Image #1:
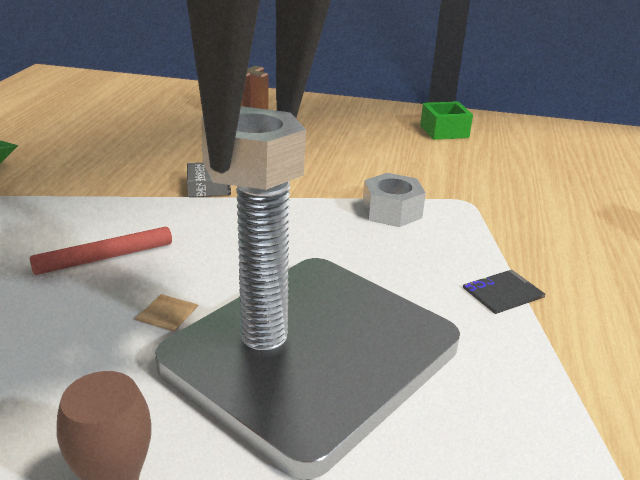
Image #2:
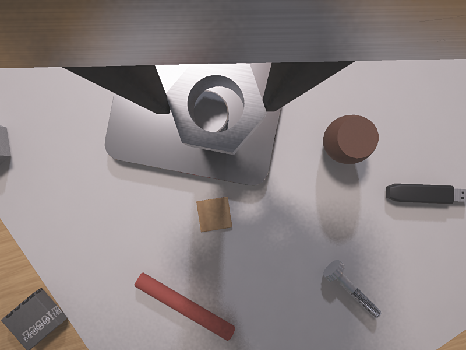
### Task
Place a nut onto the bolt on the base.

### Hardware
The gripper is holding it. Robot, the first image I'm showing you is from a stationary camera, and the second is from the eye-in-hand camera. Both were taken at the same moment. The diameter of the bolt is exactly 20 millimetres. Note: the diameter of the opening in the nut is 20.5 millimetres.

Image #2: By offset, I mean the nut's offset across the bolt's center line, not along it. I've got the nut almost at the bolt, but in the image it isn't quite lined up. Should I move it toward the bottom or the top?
top
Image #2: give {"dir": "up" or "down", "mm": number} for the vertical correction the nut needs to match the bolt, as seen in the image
{"dir": "up", "mm": 1}
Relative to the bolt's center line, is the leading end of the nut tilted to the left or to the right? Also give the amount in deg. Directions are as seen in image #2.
3 degrees right
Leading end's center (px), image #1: x=252, y=169
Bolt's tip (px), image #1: x=263, y=181
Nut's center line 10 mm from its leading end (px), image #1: x=252, y=142
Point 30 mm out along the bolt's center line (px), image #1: x=262, y=102
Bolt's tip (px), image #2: x=206, y=112
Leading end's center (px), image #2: x=218, y=111
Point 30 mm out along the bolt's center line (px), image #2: x=201, y=97
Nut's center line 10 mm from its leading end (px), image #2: x=217, y=107
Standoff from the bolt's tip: 7 mm
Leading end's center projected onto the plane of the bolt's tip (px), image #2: x=219, y=114
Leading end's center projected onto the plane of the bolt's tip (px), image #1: x=252, y=186
